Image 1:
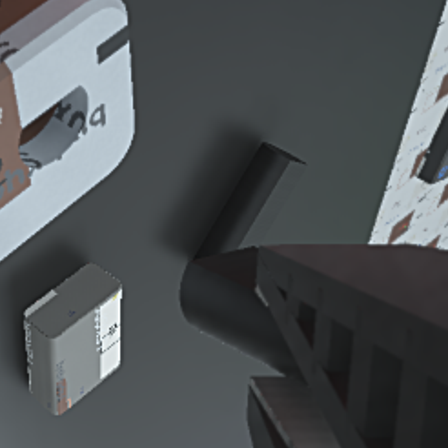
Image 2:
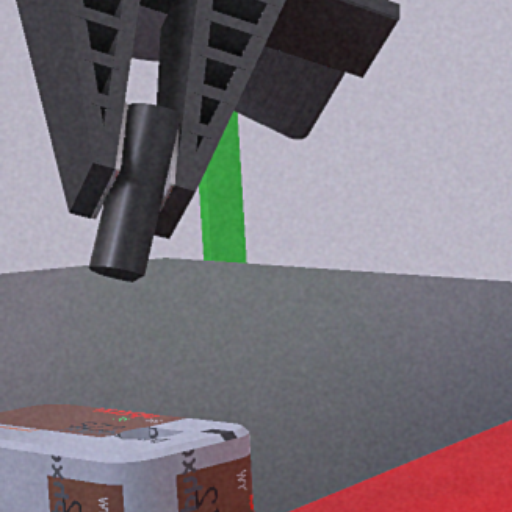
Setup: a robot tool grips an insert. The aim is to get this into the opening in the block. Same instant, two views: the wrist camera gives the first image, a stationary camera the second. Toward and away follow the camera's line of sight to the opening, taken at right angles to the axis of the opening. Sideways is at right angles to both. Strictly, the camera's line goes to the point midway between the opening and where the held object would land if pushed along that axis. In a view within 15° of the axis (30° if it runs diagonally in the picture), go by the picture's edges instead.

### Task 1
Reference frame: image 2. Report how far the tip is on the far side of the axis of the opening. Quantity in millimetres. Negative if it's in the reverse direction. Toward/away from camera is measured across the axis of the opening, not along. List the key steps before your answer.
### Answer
Image 2: tip at (120, 274), opening at (150, 432)
Image 1: tip at (219, 281), opening at (54, 125)
Let g be the gap along the axis, d the offset away from image 2's camera, and s the offset to the right in image 2
s ≈ -3.6 mm
In image 2 it looks 31.5 mm out along the axis: 0.98 g + 0.18 d = 31.5
In image 1 it looks 26.4 mm out along the axis: 0.84 g - 0.51 d - 0.2 s = 26.4
Solving: g = 31.8 mm, d = 2.0 mm
Answer: 2.0

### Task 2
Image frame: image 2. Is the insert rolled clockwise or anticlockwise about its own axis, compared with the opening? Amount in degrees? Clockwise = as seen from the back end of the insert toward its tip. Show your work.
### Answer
Across its tip, its midline runs from (96, 268) to (145, 280)
Matched to the opening, that would run from (101, 267) to (140, 281)
So it's rolled about 26° clockwise
Answer: Clockwise, 26 degrees

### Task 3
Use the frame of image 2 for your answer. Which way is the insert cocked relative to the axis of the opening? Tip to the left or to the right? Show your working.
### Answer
Tip at (120, 274)
30 mm back along its center line: (153, 131)
If it were straight, that would be at (110, 122)
The difference has a component of 43.3 px to the right
At about 5.23 px/mm, that's 43.3 / 5.23 = 8.3 mm
Its back end leans asin(8.3 / 30) = 16° that way, so its tip points to the left
Answer: Left

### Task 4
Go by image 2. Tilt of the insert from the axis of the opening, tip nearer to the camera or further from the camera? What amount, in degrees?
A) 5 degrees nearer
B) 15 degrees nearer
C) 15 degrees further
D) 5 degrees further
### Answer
B
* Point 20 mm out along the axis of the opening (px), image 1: (165, 202)
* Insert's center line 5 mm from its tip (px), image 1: (251, 296)
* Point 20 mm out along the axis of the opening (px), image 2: (143, 333)
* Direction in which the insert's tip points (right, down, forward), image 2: [-0.16, 0.96, -0.22]
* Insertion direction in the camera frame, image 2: [0.04, 0.99, 0.10]
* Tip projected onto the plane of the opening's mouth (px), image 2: (131, 432)
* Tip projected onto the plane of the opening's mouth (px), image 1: (36, 149)

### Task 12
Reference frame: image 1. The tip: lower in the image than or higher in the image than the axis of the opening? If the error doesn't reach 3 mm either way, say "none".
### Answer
Lower

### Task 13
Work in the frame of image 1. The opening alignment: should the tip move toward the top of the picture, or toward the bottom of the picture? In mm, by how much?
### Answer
Up, 4.0 mm

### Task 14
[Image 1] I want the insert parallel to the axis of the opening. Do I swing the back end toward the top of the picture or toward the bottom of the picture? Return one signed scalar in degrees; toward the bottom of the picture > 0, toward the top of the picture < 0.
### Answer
9
